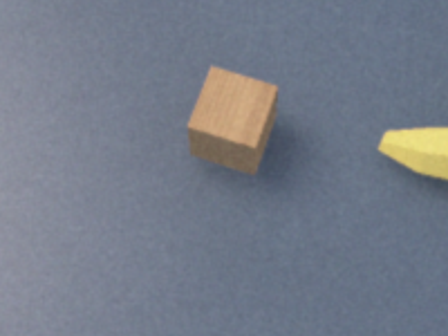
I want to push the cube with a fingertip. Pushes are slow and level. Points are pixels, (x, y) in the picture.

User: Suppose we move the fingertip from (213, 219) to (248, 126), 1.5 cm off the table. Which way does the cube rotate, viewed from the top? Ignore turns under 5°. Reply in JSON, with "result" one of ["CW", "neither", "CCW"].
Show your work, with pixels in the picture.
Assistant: In the picture, it goes mostly up.
The center of mass is at (233, 121).
The push's line passes right of the center of mass.
Pushing up, right of the center of mass, turns it counterclockwise.
Answer: {"result": "CCW"}
